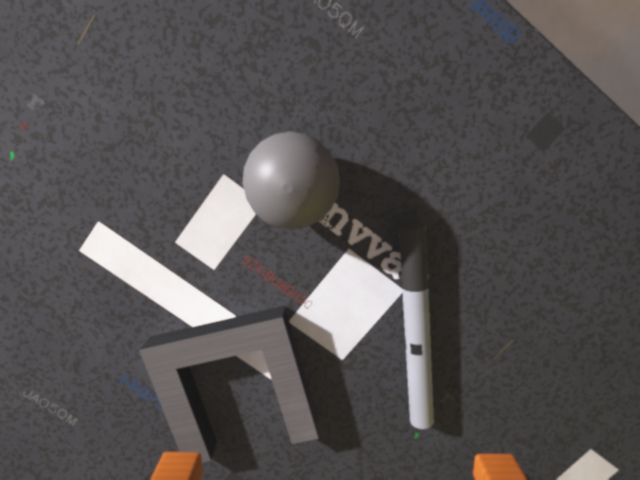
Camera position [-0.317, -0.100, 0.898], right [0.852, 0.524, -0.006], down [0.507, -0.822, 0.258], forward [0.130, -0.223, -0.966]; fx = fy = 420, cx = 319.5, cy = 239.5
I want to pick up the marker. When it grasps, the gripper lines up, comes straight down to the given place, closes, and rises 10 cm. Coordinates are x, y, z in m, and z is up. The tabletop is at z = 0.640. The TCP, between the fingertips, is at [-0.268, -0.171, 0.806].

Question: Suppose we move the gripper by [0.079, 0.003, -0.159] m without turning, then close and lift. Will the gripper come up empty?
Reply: No.

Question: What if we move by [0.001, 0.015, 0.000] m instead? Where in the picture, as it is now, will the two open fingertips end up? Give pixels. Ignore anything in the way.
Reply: [230, 423] and [509, 425]

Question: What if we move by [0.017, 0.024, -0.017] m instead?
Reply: [305, 385] and [547, 387]
